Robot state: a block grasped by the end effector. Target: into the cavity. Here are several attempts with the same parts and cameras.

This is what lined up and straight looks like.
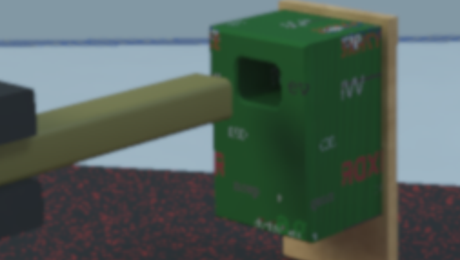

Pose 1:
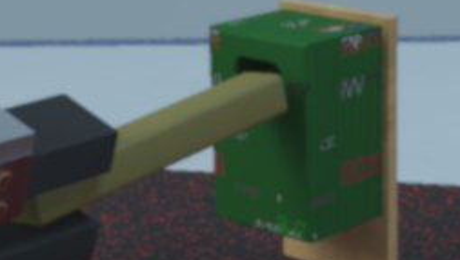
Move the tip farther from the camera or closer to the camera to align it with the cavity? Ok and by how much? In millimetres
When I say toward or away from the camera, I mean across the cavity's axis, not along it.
farther, 7.4 mm

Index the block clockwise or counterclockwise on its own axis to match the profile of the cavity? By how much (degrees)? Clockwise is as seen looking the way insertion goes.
clockwise, 6°

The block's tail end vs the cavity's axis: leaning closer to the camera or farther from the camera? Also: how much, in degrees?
farther, 2°

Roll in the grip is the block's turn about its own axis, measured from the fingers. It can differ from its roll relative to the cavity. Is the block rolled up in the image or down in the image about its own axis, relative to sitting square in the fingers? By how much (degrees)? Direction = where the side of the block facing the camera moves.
up, 26°
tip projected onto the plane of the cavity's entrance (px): (278, 88)

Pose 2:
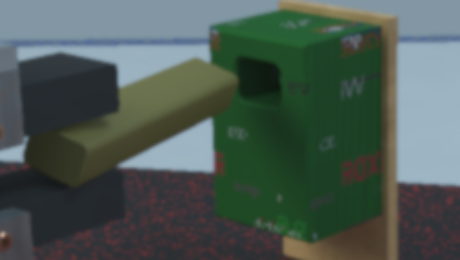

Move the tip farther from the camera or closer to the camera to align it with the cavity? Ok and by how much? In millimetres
closer, 3.9 mm

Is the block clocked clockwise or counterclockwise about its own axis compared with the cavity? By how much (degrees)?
clockwise, 20°

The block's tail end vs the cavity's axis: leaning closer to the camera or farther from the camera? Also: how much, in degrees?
closer, 21°

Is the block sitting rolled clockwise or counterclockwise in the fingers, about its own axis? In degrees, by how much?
clockwise, 20°
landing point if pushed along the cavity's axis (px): (245, 74)

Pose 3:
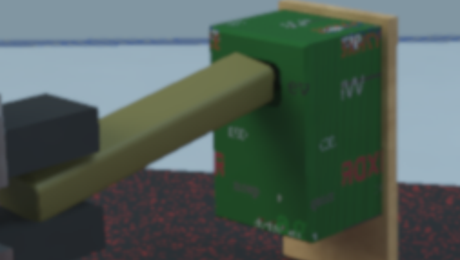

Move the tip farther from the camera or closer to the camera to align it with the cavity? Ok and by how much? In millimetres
farther, 0.7 mm

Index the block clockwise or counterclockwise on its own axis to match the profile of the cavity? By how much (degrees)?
counterclockwise, 12°

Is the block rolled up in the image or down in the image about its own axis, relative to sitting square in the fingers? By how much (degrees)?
down, 11°
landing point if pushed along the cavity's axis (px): (257, 75)

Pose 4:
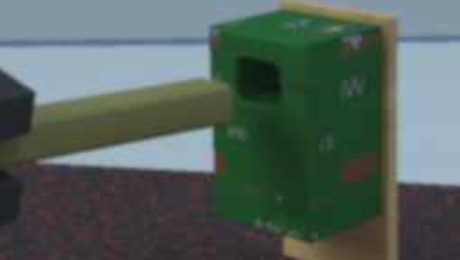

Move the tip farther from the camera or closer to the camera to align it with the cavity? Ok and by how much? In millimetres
closer, 2.5 mm

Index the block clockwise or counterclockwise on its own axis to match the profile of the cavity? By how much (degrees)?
0°

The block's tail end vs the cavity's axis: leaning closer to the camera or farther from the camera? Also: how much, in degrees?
farther, 5°
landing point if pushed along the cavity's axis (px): (253, 90)

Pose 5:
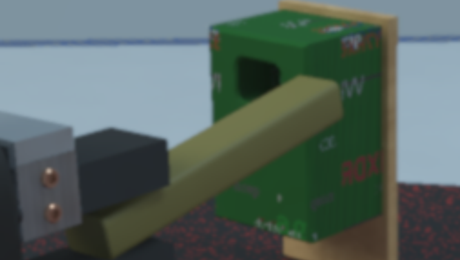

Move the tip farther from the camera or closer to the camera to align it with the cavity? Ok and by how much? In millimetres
farther, 25.2 mm

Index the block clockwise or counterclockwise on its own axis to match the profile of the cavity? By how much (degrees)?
clockwise, 1°

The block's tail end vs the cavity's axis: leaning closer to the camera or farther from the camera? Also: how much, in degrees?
farther, 2°

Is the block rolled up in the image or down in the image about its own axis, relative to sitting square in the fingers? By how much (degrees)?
down, 1°
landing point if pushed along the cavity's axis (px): (326, 95)

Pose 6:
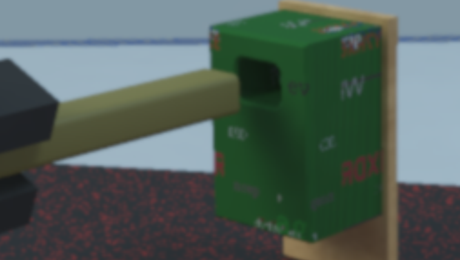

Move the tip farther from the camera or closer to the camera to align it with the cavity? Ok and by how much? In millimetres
closer, 3.5 mm

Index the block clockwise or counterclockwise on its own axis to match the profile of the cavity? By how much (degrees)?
0°

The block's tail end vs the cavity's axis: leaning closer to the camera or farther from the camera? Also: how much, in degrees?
farther, 2°
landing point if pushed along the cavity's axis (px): (248, 82)

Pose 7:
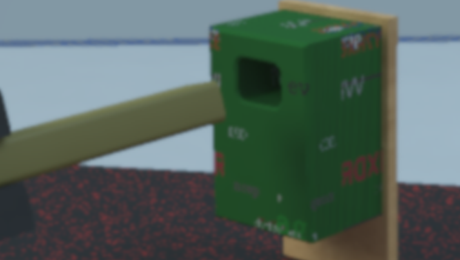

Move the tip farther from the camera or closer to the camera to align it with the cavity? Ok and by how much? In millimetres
farther, 3.6 mm

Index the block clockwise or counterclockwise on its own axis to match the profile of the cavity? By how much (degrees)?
clockwise, 15°

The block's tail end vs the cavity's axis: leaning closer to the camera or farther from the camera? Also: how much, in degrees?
farther, 2°
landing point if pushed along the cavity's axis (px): (267, 85)
